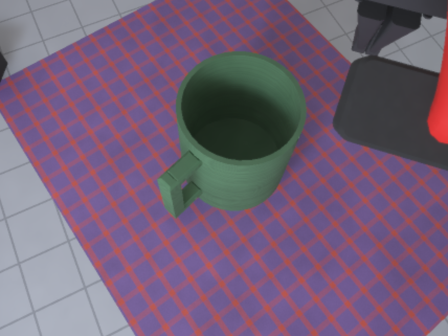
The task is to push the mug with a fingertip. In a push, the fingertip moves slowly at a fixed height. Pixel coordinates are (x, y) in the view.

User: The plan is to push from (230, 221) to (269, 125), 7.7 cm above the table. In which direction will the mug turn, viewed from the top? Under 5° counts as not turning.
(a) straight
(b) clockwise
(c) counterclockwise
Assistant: c
